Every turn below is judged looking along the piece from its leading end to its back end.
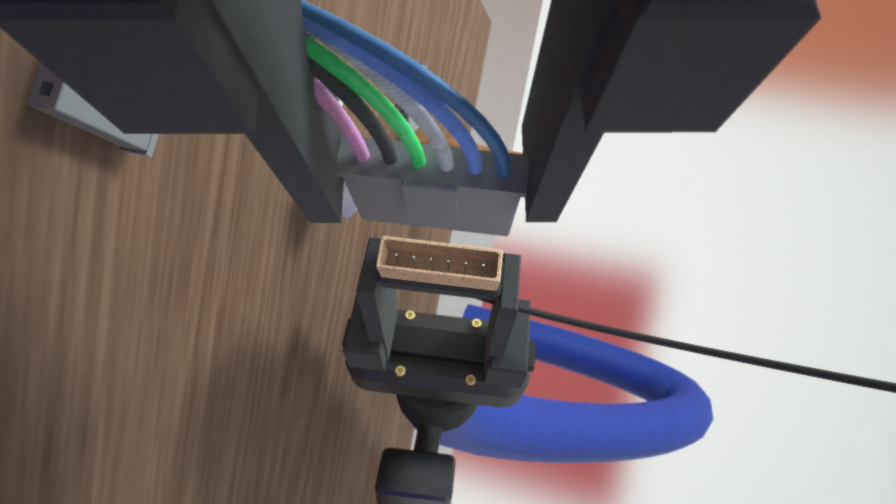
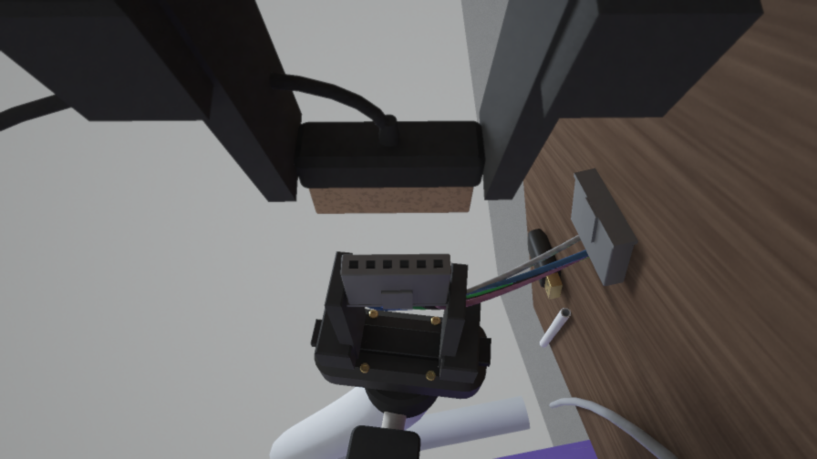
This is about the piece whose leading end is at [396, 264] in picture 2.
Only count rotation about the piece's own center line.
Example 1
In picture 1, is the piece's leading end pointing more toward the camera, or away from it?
Away

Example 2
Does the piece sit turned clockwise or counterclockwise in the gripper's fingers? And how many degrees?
7.2 degrees counterclockwise
